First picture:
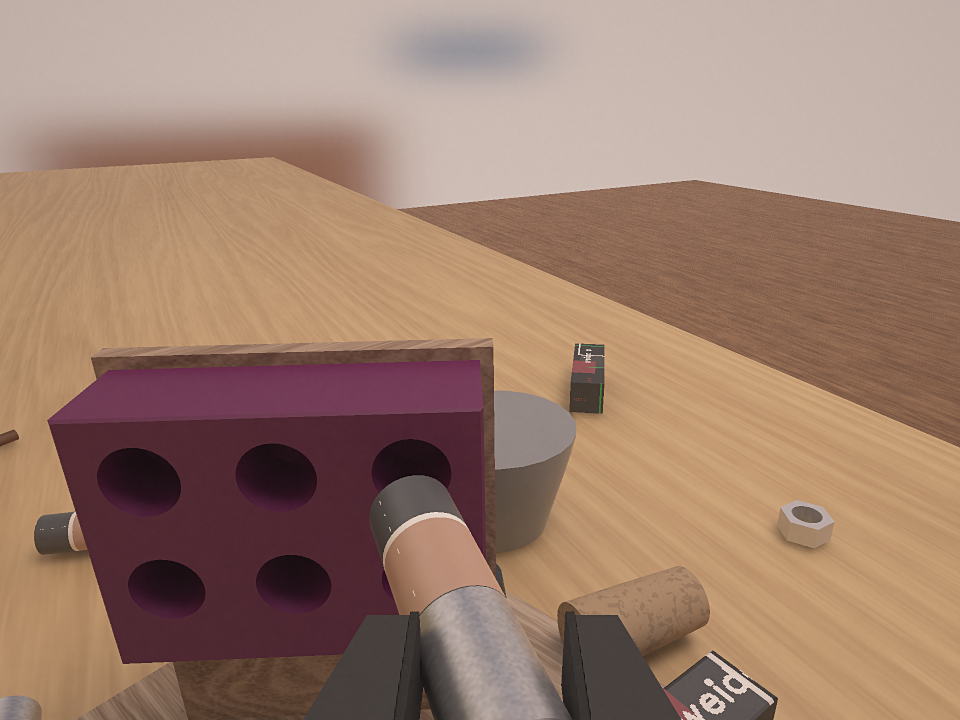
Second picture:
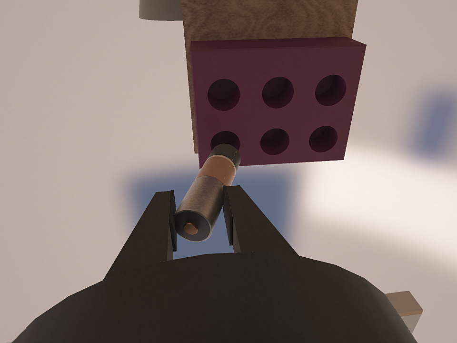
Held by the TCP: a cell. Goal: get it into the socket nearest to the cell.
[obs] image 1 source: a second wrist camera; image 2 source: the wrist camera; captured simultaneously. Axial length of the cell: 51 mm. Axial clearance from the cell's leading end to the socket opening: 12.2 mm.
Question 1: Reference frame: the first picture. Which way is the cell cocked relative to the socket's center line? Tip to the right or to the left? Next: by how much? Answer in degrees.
18° left

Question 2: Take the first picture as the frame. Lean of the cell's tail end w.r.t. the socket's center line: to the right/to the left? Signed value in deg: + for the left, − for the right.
-18

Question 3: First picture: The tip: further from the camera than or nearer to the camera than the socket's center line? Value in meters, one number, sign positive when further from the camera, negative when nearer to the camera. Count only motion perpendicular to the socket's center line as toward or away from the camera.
-0.0005
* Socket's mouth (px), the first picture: (411, 473)
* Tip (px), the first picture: (410, 510)
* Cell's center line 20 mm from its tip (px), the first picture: (443, 587)
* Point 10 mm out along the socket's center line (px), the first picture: (407, 504)
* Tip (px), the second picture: (225, 157)
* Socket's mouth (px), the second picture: (225, 144)
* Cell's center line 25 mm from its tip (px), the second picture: (211, 186)
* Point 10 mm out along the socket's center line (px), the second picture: (226, 154)
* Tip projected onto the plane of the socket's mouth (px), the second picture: (224, 145)
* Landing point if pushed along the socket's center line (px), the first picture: (414, 472)
